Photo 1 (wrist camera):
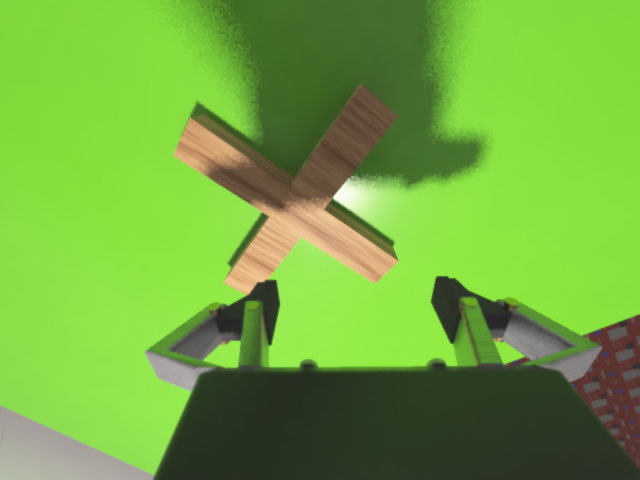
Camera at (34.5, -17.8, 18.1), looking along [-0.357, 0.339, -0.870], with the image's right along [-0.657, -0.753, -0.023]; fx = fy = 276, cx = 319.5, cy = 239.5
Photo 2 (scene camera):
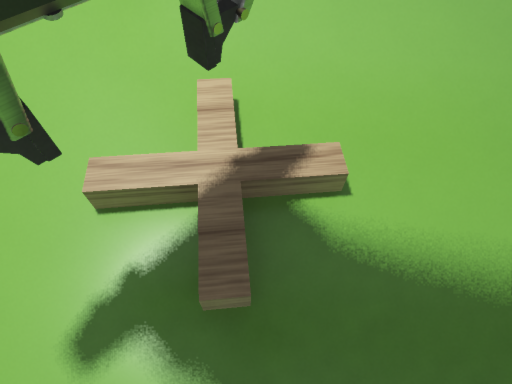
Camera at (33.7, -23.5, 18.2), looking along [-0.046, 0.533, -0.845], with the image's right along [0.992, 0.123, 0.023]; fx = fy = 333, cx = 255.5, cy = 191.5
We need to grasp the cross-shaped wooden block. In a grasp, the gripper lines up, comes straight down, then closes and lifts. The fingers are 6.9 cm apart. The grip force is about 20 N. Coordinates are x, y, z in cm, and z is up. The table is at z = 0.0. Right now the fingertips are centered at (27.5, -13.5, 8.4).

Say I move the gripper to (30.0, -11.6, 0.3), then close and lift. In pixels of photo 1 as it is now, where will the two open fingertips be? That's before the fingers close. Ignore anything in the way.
(252, 209) and (351, 206)

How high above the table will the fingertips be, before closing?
0.3 cm

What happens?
It's held firmly, and lifts cleanly.

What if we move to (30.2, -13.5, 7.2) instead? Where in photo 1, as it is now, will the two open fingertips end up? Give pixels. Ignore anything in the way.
(240, 239) and (392, 235)
